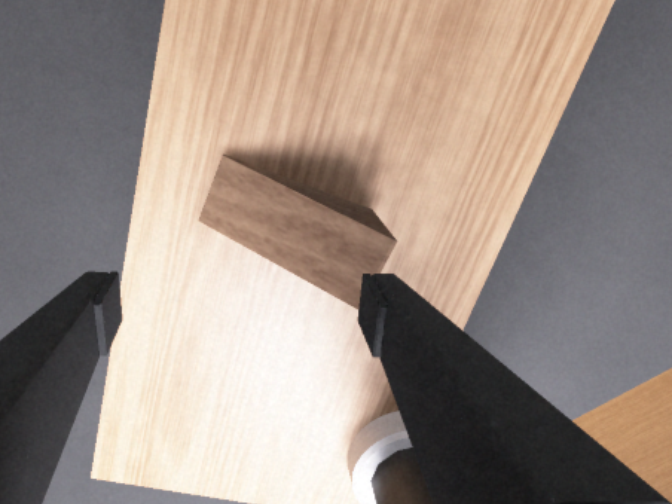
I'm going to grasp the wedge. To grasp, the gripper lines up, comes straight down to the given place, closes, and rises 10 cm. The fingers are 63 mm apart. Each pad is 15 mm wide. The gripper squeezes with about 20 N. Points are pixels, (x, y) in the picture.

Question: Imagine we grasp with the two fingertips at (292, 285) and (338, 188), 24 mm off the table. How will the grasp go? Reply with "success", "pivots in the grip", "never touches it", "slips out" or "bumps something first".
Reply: success
